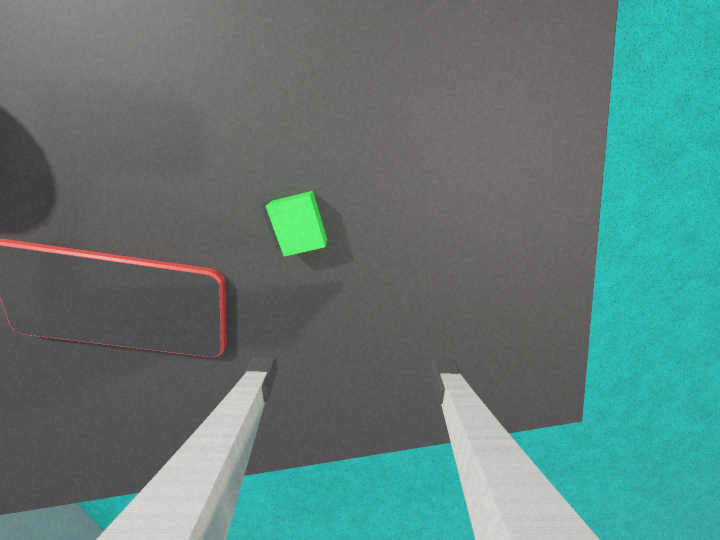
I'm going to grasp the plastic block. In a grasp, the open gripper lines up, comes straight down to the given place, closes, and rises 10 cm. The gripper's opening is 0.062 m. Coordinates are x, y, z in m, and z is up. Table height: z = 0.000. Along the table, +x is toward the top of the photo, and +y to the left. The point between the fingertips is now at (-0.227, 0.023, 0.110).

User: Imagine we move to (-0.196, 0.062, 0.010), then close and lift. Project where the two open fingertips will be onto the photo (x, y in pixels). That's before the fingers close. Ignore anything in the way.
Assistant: (250, 222) and (344, 224)

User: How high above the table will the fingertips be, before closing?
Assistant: 0.010 m

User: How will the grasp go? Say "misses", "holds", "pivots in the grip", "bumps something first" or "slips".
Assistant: holds

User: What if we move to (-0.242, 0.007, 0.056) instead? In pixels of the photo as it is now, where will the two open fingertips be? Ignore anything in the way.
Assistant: (329, 322) and (436, 323)

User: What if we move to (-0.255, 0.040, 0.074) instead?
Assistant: (268, 359) and (382, 361)

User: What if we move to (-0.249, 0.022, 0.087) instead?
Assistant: (294, 368) and (418, 369)

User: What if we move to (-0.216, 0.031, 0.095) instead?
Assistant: (264, 320) and (407, 322)
